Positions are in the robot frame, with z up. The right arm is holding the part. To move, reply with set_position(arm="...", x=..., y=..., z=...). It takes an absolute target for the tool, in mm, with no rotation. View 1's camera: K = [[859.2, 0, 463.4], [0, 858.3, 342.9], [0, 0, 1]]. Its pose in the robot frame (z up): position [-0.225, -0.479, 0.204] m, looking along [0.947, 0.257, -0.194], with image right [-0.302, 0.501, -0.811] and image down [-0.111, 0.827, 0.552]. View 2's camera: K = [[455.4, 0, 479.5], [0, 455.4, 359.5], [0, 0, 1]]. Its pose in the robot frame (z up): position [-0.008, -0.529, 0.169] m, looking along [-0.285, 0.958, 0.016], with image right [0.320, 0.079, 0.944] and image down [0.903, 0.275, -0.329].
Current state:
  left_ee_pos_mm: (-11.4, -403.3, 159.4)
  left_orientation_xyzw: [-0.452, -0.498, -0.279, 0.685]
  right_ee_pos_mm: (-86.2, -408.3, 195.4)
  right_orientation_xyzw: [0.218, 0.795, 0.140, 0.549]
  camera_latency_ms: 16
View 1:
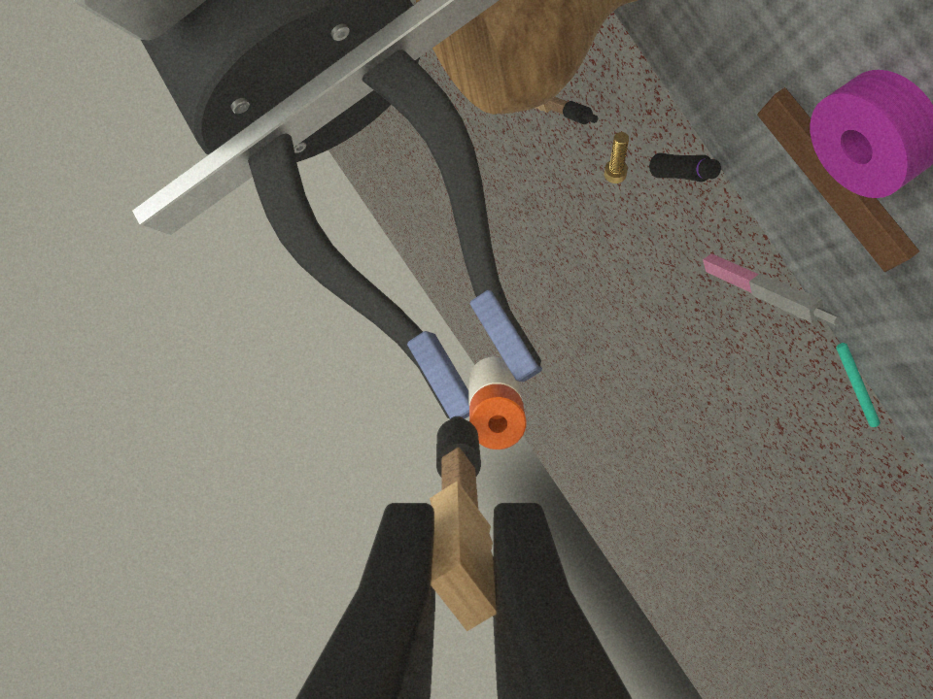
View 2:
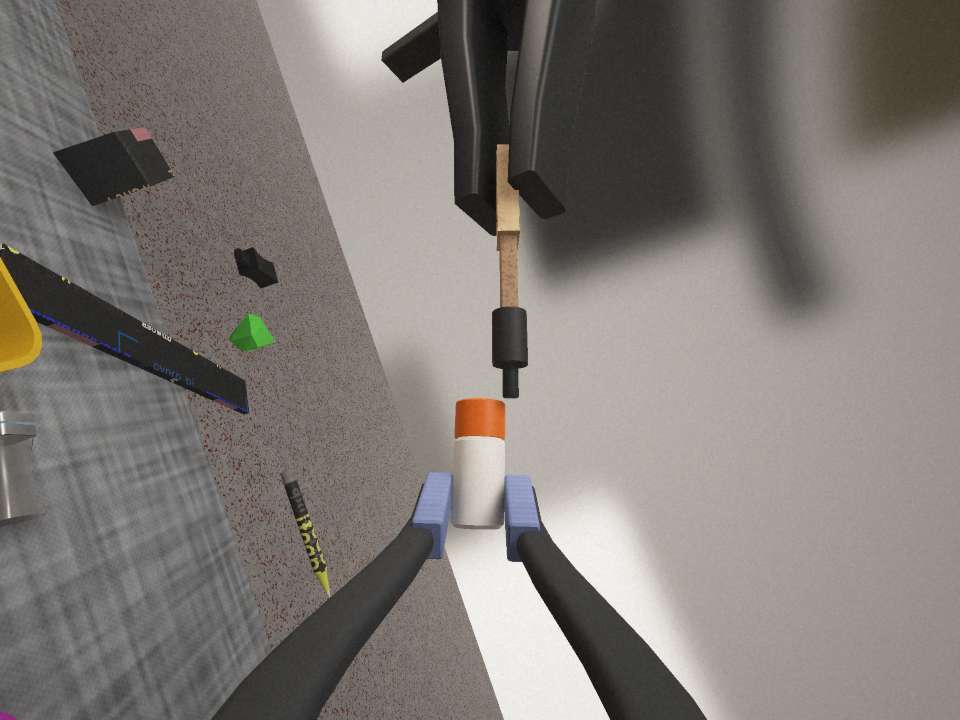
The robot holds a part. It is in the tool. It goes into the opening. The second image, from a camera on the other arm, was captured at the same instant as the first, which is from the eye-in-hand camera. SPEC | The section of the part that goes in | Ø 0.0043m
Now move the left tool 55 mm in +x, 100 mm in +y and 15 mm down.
set_position(arm="left", x=43.6, y=-303.3, z=144.4)
